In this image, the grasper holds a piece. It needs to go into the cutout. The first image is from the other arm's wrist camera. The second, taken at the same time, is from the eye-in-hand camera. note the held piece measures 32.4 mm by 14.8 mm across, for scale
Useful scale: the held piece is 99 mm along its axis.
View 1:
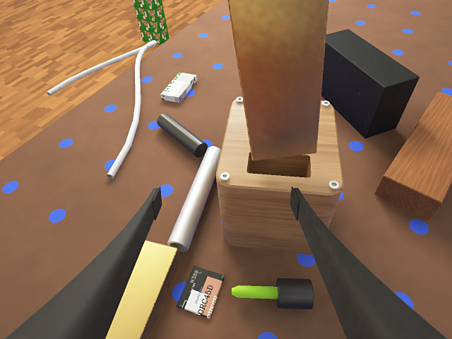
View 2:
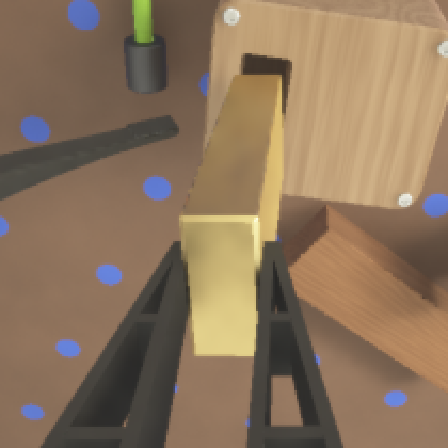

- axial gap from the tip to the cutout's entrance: 13 mm
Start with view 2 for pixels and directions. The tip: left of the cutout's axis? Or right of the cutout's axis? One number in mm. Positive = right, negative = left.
0
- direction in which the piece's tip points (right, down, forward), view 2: [0.02, -0.47, 0.88]
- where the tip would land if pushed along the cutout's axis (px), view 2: (261,107)
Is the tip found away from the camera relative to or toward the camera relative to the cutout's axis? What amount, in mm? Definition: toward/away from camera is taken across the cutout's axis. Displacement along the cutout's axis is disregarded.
1 mm away
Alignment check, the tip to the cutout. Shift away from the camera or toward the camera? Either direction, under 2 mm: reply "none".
none
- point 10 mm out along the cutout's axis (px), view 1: (280,151)
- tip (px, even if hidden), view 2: (259,124)
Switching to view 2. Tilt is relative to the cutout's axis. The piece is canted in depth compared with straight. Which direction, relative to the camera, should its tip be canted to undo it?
Toward the camera
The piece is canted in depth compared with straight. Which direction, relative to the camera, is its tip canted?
Away from the camera
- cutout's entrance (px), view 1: (278,164)
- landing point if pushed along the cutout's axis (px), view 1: (280,164)
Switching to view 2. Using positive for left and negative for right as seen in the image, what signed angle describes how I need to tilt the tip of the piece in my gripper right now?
2.0°
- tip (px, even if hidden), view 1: (282,147)
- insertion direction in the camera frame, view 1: [0.05, 0.66, 0.75]
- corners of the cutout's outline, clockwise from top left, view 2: (241,52), (293,59), (279,154), (231,147)
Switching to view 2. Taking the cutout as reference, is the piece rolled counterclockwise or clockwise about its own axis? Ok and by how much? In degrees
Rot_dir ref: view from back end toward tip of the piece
9.0° counterclockwise
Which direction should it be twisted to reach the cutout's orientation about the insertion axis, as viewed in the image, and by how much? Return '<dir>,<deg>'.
clockwise,9.0
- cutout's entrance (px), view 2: (261,105)
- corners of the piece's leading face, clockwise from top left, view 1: (252,142), (309,135), (314,153), (253,160)
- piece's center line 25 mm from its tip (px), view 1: (280,110)
